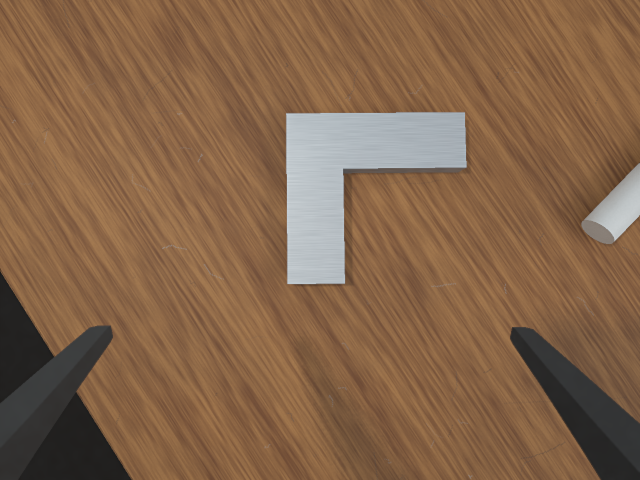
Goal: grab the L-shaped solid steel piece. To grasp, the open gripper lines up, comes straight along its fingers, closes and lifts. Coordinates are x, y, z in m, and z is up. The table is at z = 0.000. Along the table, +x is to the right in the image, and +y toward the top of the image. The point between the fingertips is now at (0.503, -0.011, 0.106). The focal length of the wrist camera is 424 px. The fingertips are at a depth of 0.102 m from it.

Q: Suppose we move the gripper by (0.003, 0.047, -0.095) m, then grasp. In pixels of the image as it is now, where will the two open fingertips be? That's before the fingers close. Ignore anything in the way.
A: (217, 196) and (421, 197)

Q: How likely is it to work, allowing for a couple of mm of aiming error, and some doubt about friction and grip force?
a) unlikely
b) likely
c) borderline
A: c

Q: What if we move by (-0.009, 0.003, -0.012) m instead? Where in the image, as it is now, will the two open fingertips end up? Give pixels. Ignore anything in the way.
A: (99, 311) and (455, 313)

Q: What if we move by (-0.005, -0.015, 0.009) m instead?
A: (67, 407) and (508, 407)

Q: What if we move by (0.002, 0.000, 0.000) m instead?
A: (121, 331) and (519, 332)

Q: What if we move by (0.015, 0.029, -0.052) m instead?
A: (223, 228) and (484, 229)
